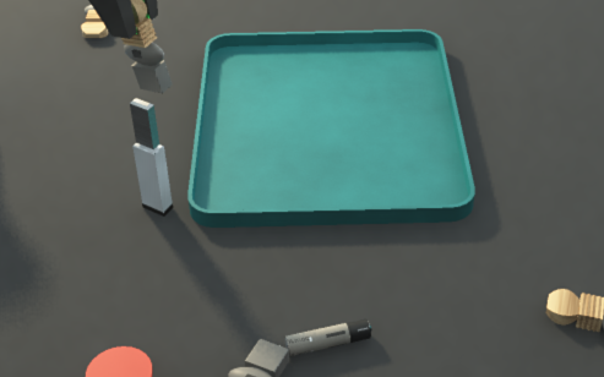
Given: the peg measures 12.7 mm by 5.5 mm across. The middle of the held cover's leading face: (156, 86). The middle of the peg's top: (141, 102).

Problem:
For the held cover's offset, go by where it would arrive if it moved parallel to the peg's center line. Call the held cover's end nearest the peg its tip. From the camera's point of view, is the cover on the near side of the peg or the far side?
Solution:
The far side.
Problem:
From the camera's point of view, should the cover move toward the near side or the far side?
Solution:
Toward the near side.
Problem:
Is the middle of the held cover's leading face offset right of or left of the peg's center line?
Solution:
right
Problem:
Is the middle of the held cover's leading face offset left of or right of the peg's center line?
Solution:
right
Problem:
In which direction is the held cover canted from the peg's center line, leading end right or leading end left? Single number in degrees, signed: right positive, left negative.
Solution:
10
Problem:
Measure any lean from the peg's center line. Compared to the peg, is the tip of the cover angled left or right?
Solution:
Right.
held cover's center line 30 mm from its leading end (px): (140, 41)
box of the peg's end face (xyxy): [132, 98, 150, 106]
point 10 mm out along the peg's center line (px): (139, 87)
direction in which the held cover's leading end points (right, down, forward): [0.19, 0.78, 0.60]
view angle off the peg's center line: 55°
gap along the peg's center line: 2 mm
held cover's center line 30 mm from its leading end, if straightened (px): (149, 41)
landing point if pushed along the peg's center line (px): (156, 89)
